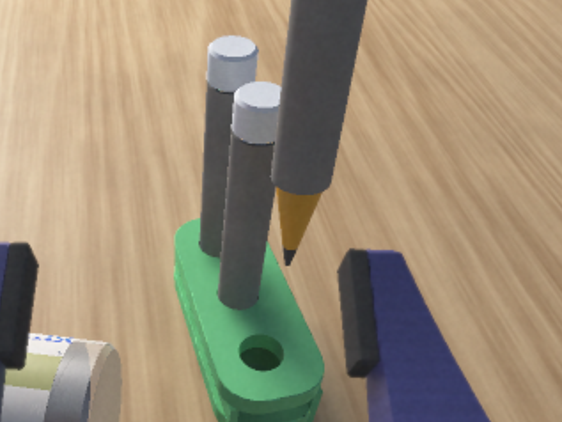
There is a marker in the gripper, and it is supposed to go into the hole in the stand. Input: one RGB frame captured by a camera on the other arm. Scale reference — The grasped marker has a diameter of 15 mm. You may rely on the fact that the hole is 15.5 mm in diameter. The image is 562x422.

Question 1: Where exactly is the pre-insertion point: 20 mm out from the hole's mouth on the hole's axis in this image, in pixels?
[268, 315]
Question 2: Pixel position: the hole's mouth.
[261, 352]
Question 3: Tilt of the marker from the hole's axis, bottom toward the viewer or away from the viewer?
toward
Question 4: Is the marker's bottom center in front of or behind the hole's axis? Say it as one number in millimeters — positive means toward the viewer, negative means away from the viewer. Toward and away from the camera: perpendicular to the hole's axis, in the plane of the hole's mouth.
1
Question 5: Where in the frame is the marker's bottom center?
[287, 264]
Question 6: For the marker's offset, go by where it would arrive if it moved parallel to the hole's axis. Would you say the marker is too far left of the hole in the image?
No
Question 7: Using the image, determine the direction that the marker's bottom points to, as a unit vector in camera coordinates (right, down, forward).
[0.01, 0.71, 0.70]
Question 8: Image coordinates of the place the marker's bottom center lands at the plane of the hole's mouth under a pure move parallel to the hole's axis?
[268, 356]
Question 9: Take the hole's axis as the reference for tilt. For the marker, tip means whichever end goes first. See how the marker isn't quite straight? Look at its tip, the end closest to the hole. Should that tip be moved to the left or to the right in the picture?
Left
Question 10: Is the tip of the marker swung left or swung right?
It's swung right.
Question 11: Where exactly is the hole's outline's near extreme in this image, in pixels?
[257, 370]
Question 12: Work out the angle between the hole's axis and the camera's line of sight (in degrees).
37
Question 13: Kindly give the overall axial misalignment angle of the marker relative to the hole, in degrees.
5
